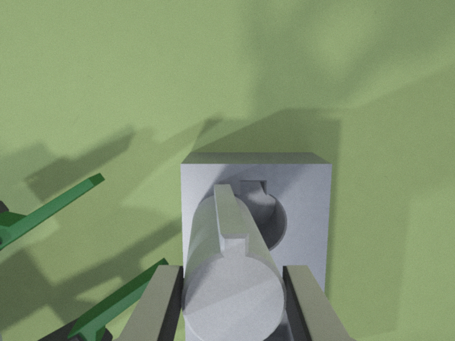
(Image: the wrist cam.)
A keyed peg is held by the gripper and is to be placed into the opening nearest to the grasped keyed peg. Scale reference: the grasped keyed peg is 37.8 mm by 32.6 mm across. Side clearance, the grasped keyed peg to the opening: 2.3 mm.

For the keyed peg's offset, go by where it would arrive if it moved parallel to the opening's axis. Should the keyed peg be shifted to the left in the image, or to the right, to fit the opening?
It should be shifted to the right.

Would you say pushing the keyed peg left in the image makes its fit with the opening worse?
Yes

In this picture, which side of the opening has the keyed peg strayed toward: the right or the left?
It has strayed toward the left.

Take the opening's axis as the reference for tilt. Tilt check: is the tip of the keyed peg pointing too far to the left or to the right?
left

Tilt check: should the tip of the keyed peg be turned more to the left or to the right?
right

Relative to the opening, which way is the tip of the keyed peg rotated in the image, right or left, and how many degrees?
Left, 4 degrees

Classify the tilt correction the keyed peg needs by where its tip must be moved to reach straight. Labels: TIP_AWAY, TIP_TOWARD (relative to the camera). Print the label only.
TIP_TOWARD

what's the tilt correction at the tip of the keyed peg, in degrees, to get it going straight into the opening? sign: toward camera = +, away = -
+3°

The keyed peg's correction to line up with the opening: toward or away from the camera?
Away
